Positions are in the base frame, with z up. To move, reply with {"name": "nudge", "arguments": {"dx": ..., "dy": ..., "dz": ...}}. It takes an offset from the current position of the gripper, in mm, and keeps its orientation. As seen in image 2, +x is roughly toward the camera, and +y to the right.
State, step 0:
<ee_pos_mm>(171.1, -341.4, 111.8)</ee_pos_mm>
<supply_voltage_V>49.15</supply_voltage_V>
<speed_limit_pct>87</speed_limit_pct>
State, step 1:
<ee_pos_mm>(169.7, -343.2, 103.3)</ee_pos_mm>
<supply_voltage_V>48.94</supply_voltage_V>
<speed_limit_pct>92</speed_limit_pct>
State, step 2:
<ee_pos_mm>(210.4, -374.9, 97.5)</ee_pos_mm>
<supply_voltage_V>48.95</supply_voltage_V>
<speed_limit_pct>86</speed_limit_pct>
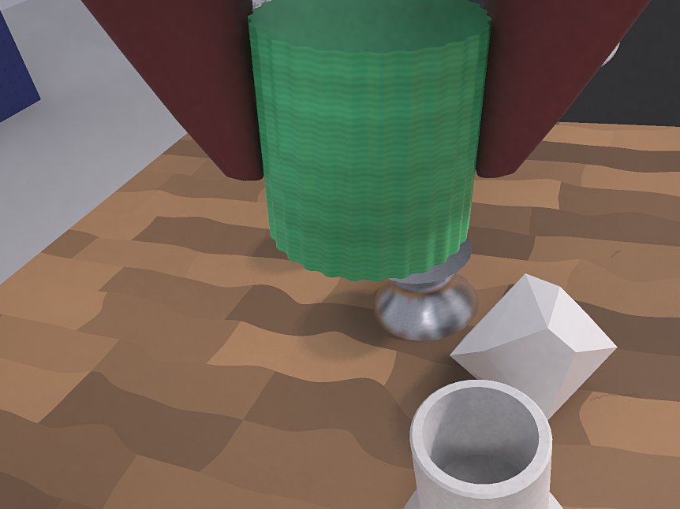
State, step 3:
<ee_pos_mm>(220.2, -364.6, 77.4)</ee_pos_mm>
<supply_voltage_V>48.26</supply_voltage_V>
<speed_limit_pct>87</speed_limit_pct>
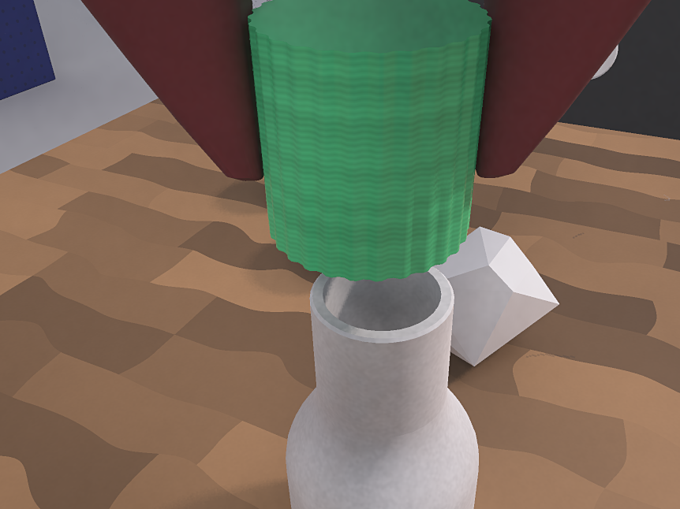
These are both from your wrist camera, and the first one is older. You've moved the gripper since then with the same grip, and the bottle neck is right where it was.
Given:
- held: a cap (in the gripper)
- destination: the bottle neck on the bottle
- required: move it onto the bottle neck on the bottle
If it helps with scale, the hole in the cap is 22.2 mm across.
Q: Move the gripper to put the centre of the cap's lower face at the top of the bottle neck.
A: {"name": "nudge", "arguments": {"dx": 0.4, "dy": 1.8, "dz": -11.5}}
